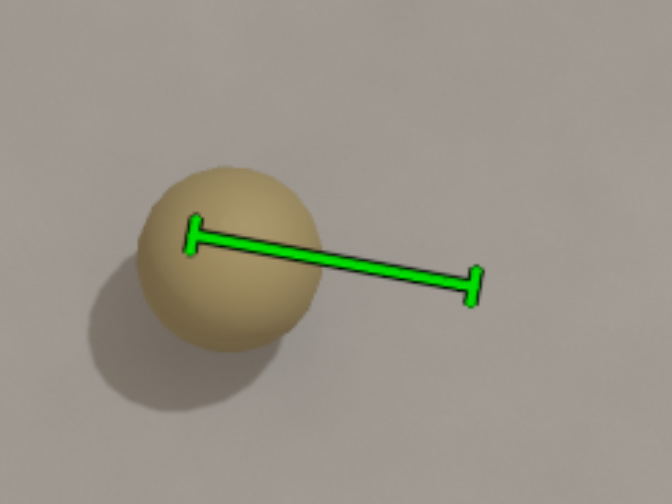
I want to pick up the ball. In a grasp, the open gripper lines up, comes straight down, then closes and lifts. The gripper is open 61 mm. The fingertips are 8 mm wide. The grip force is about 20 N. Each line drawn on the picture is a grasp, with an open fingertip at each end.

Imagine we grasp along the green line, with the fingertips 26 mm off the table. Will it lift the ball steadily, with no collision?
No
